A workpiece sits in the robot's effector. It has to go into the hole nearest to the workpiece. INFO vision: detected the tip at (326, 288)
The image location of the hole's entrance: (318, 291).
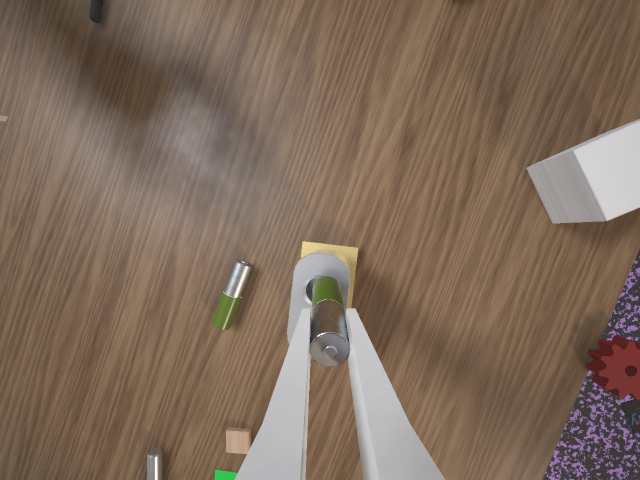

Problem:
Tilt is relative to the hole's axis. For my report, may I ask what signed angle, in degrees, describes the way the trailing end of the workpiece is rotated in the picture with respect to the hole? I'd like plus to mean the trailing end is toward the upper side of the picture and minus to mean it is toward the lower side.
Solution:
-15°
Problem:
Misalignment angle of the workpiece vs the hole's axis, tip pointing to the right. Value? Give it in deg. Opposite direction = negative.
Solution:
-6
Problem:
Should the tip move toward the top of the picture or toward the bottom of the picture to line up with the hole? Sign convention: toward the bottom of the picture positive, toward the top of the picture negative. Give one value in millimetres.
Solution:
+3.8
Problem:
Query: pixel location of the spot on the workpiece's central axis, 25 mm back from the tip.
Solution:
(328, 314)
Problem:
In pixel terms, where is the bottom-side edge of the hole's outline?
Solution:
(318, 304)
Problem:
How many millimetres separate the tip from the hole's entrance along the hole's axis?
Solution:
Hard to tell from nearly end-on: roughly 1 to 19 mm. A side view would settle it.
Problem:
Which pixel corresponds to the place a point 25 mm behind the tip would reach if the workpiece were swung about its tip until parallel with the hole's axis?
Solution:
(322, 299)
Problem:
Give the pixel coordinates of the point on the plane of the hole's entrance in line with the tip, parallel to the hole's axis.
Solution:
(328, 284)
